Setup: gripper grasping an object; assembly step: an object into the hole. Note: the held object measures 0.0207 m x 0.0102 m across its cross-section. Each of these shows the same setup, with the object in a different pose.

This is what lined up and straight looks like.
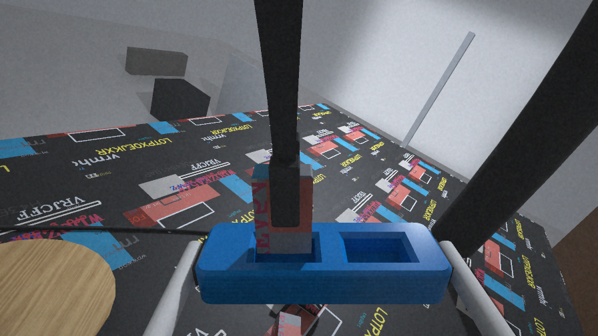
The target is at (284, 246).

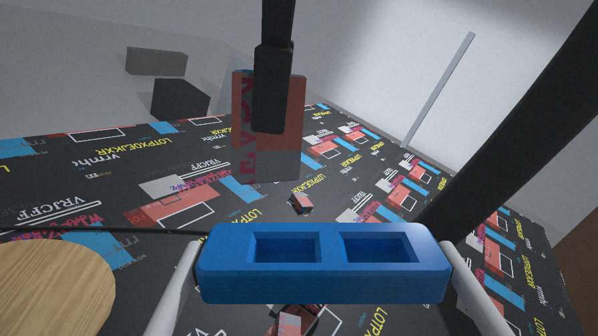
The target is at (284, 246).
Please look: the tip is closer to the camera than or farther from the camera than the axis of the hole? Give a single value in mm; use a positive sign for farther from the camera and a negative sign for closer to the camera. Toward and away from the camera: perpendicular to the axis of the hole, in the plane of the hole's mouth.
-3.4
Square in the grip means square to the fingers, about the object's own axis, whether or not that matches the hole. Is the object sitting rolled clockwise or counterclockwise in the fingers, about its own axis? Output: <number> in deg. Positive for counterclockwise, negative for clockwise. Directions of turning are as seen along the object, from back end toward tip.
27.0
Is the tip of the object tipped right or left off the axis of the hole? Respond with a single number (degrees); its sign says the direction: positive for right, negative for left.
-5.2
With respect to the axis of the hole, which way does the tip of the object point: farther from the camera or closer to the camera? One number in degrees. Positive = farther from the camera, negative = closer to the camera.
-12.2
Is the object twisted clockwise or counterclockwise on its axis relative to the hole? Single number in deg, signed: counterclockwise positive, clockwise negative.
27.4
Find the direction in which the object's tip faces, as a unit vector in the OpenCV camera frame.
[-0.07, 0.97, 0.25]
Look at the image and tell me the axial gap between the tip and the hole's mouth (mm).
32.9 mm

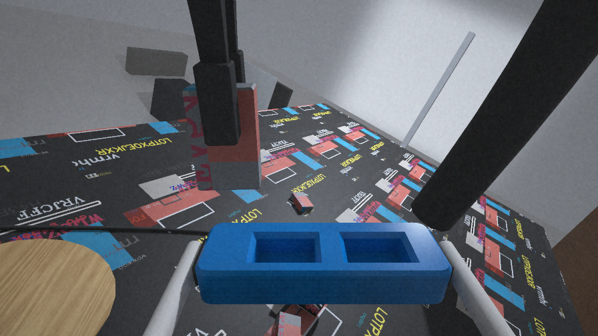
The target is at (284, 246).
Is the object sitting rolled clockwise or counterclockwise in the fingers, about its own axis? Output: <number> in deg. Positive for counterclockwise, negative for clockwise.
0.0
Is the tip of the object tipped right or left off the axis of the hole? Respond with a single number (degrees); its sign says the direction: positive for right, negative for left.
-0.3
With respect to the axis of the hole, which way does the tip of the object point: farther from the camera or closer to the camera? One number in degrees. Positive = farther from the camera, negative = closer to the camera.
-2.3
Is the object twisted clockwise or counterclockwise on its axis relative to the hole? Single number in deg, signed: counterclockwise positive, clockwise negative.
2.8
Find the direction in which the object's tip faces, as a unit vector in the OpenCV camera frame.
[0.00, 0.91, 0.42]
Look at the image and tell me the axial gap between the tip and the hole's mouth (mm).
28.6 mm

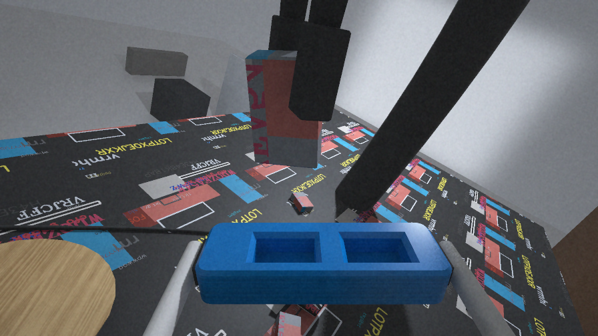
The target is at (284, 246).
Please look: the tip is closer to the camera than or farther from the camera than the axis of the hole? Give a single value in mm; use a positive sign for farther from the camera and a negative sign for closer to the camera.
-0.1
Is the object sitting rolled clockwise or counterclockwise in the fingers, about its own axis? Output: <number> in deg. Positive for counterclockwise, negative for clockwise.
-31.4
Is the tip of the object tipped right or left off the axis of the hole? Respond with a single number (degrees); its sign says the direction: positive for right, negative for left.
0.6
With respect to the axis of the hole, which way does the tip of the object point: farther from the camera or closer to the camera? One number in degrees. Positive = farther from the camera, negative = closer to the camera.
4.5
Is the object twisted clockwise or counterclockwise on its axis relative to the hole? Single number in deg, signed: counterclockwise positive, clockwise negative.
-11.1
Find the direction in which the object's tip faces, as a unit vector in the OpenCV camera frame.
[0.01, 0.85, 0.52]
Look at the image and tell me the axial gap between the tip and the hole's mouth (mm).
38.3 mm

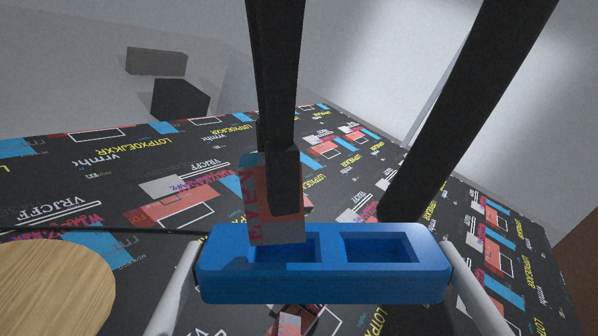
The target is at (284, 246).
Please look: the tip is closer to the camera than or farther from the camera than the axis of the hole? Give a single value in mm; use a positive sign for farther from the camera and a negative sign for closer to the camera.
-0.7
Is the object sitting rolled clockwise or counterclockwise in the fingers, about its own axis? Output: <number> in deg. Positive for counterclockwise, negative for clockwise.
-11.3
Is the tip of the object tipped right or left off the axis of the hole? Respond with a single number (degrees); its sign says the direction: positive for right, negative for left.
3.2
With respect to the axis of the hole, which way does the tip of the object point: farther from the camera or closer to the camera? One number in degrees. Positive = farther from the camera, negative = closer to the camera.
-1.2
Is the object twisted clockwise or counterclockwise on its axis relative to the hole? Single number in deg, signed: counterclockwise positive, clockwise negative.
2.7
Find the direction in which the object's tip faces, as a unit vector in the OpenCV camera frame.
[0.06, 0.90, 0.44]
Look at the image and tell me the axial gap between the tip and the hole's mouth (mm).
5.3 mm
